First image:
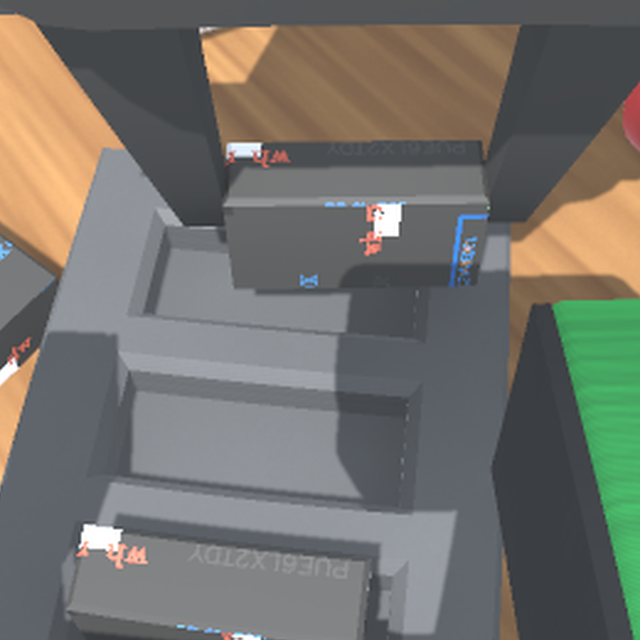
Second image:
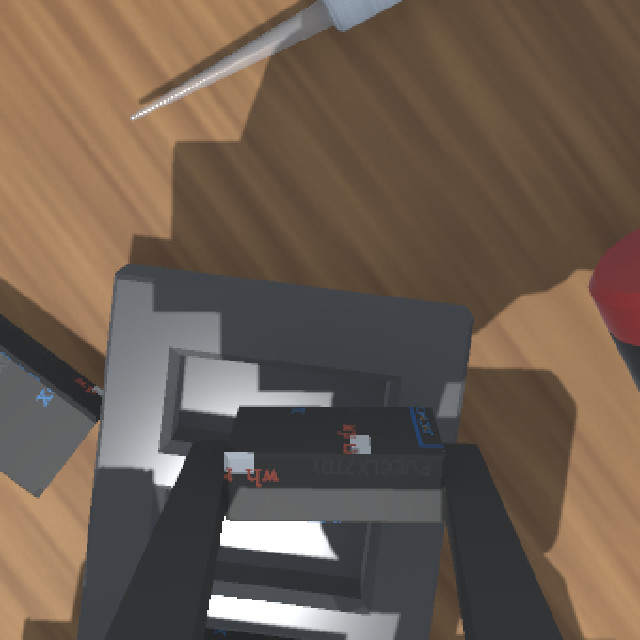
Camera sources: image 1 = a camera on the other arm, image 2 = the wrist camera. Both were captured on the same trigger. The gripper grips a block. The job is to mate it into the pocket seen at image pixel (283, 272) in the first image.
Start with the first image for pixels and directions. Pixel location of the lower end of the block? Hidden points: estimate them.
(354, 259)
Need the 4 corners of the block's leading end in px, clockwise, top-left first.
(242, 234), (464, 231), (470, 284), (239, 287)
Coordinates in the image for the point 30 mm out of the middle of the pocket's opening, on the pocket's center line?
(274, 150)
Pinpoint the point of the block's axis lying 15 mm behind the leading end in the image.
(355, 199)
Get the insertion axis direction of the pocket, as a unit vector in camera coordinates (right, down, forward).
[0.01, 0.66, 0.75]
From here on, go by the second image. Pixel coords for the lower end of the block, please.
(335, 434)
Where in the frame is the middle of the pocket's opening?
(279, 414)
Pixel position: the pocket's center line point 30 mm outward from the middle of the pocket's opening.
(265, 487)
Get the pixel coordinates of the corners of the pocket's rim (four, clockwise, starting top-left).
(178, 358), (391, 384), (379, 471), (168, 444)
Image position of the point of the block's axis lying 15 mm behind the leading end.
(334, 470)
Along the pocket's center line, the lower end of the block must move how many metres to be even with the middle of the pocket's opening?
0.006 m
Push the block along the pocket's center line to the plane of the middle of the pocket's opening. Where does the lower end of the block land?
(335, 422)
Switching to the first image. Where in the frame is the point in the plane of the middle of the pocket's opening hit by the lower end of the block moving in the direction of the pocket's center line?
(354, 279)
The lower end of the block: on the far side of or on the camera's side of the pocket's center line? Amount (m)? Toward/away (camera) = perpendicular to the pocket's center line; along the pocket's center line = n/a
0.002 m to the camera's side
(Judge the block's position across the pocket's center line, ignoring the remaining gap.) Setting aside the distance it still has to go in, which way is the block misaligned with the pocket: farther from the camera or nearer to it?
Nearer
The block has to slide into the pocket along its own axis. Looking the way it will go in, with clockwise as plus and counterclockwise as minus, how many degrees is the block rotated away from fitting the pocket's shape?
-6.8°
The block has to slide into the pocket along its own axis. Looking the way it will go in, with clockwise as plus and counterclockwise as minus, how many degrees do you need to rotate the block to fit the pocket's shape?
+6.8°
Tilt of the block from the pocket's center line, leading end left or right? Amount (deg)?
0.0°
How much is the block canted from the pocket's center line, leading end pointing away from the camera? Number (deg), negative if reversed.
0.0
